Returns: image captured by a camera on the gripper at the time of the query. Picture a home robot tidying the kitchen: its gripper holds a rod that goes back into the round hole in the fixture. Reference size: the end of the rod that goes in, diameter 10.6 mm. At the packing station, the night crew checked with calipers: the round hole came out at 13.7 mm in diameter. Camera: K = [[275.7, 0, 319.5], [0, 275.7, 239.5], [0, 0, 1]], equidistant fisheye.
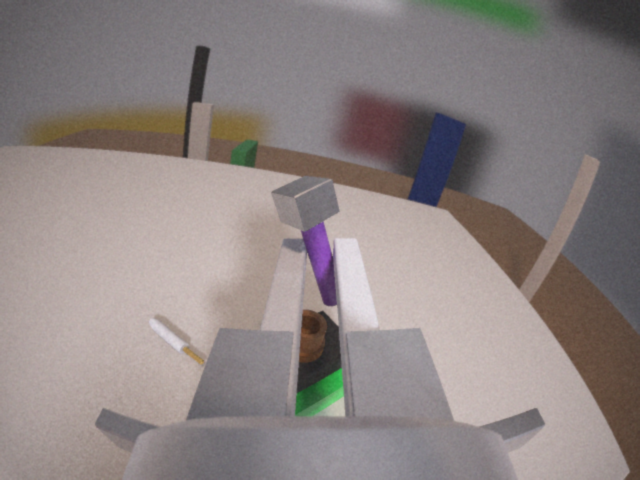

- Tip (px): (332, 299)
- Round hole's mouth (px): (308, 323)
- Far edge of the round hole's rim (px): (311, 314)
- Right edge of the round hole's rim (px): (320, 326)
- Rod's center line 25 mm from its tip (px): (321, 259)
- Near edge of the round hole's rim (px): (305, 332)
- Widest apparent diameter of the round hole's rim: 26 px
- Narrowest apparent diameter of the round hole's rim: 18 px
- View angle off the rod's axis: 49 degrees
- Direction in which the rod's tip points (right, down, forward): [0.23, 0.85, 0.48]
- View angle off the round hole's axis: 44 degrees
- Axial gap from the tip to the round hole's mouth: 16 mm
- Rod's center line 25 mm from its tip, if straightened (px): (346, 259)
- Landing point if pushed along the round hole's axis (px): (325, 320)
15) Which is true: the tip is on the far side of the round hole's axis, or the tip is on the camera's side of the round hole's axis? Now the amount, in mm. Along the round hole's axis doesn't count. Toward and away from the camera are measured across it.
Far side, 5 mm
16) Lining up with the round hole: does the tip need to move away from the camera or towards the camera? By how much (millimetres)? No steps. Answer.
Towards, 5 mm
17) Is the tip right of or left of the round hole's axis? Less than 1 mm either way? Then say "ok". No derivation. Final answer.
Right
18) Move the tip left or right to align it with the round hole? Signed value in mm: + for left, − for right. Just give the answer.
8
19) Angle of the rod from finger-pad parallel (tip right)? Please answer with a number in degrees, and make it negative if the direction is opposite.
14
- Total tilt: 26 degrees
